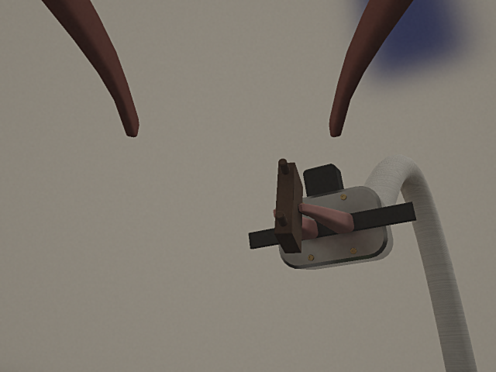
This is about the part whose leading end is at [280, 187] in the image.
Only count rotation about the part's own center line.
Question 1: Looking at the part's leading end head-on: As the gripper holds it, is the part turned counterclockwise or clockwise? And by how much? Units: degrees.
Clockwise, 5.3 degrees

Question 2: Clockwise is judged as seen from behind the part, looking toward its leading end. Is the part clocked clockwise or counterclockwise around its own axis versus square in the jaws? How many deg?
Counterclockwise, 5.3 degrees

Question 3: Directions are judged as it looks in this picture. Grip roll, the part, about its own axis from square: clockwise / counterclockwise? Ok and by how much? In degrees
Clockwise, 5.3 degrees
